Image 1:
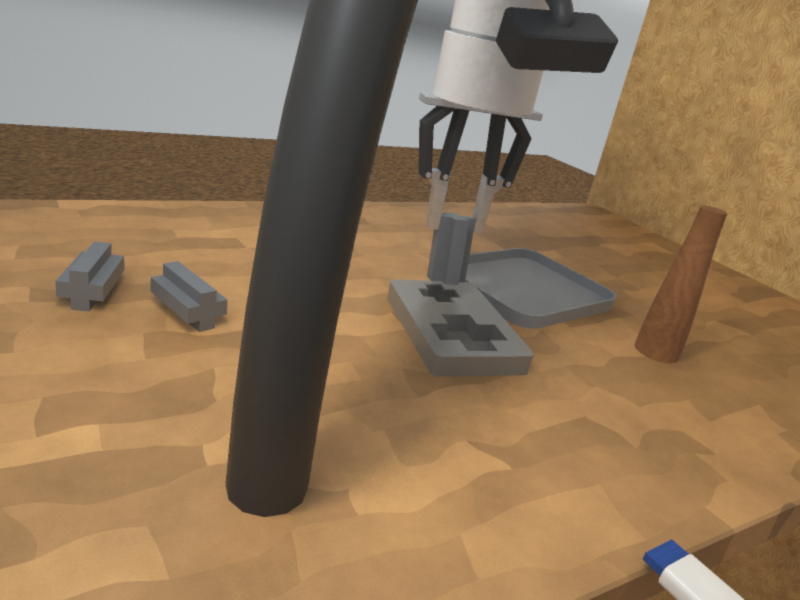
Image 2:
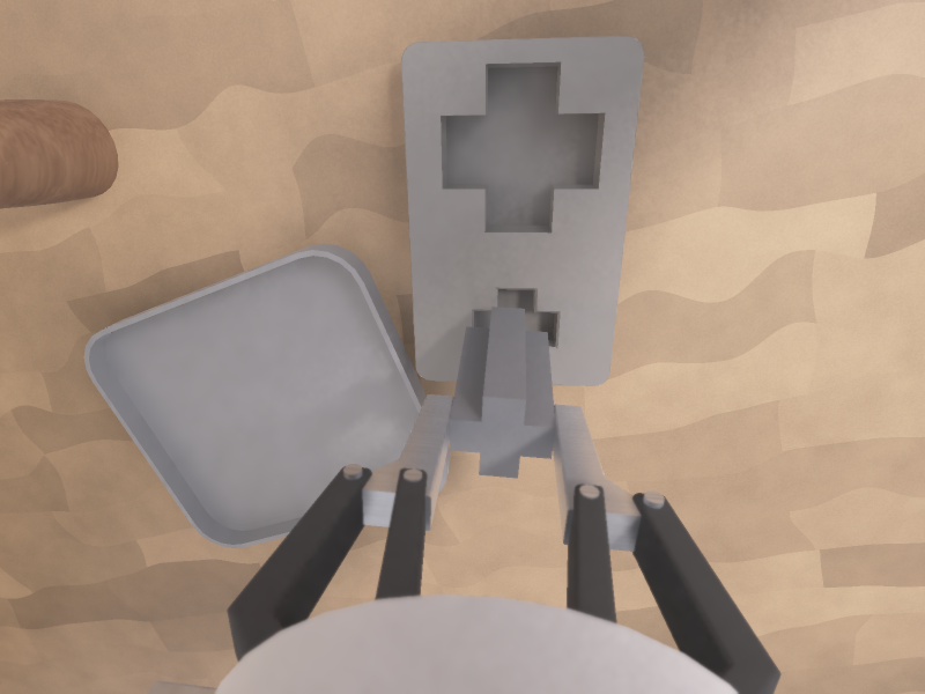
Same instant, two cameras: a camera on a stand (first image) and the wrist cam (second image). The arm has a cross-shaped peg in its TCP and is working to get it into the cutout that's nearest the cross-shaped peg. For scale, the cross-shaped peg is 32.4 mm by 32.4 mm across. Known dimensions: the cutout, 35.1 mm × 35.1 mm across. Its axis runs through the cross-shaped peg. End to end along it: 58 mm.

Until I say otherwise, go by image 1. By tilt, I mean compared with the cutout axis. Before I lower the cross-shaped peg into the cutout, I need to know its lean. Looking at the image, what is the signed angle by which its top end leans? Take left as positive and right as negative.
4°
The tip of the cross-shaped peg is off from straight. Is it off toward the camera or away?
toward
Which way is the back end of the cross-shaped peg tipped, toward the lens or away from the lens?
Away from the lens
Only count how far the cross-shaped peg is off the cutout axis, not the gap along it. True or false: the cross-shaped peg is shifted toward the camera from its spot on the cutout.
False
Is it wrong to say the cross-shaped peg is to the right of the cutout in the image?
No
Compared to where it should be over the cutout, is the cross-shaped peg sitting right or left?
right
